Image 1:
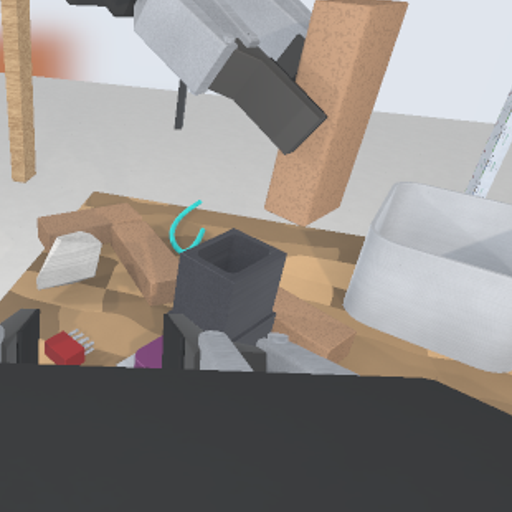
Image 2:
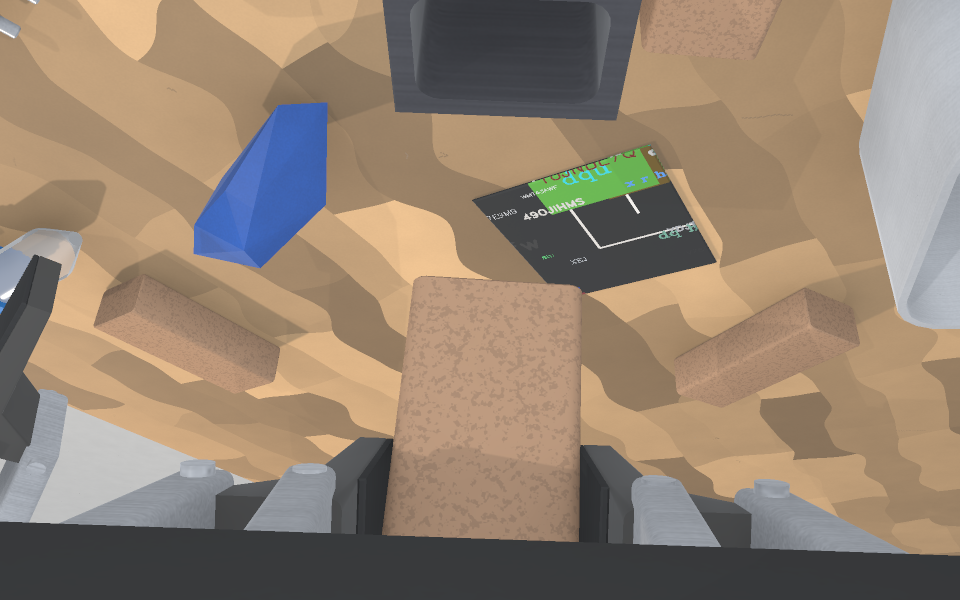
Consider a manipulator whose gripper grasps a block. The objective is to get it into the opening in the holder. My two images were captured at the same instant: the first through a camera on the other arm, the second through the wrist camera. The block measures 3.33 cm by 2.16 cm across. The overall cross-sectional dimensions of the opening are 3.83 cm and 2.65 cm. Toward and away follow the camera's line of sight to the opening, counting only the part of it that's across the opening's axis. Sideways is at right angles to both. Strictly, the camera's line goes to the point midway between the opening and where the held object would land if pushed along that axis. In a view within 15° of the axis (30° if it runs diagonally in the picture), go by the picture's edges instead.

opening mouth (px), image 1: [234, 252]
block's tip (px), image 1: [301, 207]
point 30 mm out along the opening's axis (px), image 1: [243, 204]
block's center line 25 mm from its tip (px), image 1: [316, 158]
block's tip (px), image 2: [496, 305]
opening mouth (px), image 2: [508, 53]
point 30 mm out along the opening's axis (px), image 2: [503, 171]
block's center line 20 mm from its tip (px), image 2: [490, 395]
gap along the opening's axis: 40.2 mm
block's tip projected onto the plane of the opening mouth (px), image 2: [502, 154]
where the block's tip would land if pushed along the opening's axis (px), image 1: [283, 278]
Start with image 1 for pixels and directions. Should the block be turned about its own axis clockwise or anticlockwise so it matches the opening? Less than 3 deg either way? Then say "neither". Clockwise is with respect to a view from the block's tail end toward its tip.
neither
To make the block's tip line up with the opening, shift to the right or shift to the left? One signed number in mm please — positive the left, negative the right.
26.8
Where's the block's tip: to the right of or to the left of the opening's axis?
right
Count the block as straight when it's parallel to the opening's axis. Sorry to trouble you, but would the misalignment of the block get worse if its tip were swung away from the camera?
Yes
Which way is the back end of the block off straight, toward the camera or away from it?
Toward the camera, by 2°.
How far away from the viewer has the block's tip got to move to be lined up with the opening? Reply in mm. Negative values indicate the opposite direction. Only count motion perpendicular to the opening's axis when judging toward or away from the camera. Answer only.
14.5
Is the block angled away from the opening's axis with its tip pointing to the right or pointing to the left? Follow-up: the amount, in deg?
1 deg left
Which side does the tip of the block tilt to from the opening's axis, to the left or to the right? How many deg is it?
1 deg left
